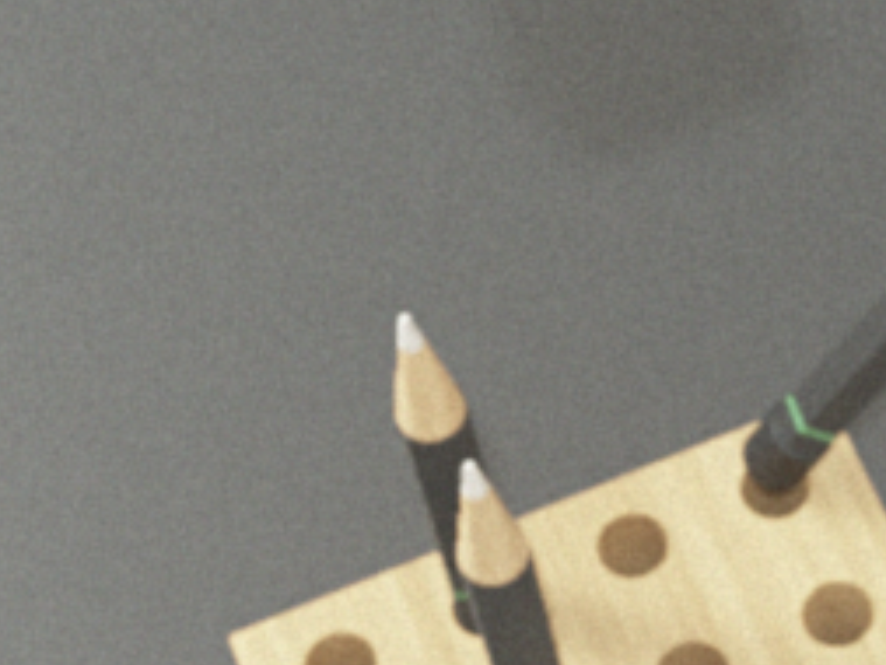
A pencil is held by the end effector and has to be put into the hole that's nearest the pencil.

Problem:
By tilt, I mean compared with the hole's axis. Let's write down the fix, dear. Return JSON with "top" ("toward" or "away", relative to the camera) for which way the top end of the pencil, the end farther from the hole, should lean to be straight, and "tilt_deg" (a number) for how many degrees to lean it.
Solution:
{"top": "away", "tilt_deg": 4}
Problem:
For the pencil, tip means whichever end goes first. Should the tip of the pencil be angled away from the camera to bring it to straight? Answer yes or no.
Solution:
no
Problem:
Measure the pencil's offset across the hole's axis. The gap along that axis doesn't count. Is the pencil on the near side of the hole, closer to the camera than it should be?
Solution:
No
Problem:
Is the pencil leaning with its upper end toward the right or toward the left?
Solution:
Its upper end is leaning toward the right.
